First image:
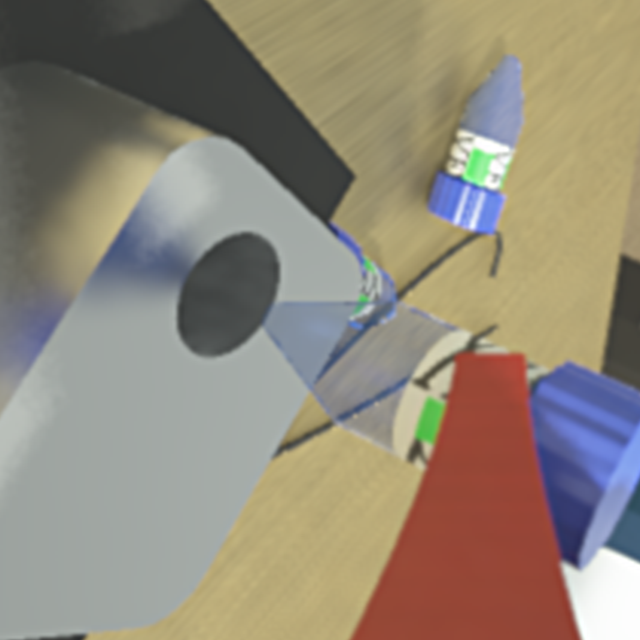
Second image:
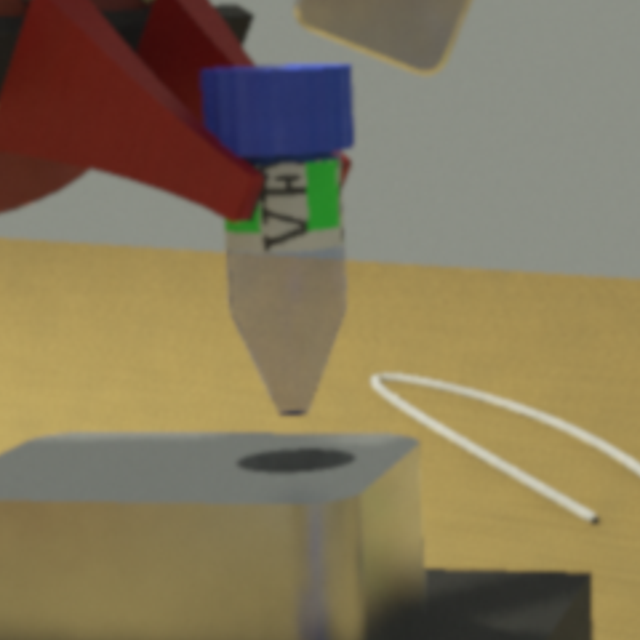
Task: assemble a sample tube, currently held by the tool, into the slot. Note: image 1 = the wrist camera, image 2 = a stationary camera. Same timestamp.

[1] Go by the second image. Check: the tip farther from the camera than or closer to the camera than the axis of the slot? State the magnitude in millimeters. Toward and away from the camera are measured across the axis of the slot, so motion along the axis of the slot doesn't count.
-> 0 mm
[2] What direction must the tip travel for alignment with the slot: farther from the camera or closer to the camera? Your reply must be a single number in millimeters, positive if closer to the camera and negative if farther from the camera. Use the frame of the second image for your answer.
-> 0
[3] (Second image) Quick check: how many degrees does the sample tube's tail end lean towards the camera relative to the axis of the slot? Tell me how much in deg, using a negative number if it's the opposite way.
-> 0
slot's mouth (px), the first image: [231, 296]
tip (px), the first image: [274, 316]
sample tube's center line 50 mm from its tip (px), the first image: [539, 446]
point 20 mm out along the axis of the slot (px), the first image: [329, 343]
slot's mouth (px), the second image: [295, 460]
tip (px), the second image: [293, 413]
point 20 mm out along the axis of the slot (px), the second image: [290, 355]
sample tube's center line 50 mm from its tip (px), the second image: [280, 144]
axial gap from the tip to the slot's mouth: 9 mm
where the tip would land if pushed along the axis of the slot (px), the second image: [295, 460]
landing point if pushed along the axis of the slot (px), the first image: [232, 296]
